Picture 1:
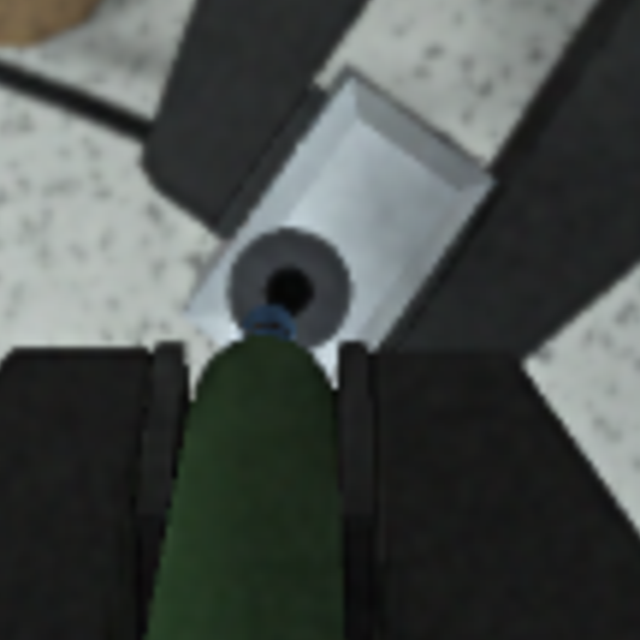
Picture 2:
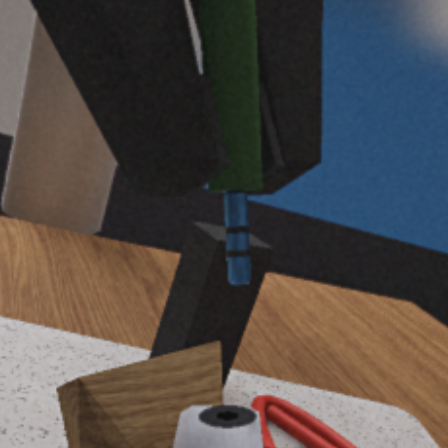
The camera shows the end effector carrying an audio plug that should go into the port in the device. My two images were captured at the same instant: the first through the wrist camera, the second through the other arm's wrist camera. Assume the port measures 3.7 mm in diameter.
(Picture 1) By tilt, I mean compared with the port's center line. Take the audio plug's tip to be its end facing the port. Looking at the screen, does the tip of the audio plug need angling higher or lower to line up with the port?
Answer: Lower

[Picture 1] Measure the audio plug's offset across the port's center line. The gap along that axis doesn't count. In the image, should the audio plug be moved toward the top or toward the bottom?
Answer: Bottom

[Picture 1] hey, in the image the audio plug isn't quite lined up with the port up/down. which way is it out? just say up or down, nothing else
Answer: up

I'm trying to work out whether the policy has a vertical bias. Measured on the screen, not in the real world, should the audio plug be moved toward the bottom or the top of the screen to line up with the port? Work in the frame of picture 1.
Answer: Bottom

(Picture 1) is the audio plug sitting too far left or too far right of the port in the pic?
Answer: too far left
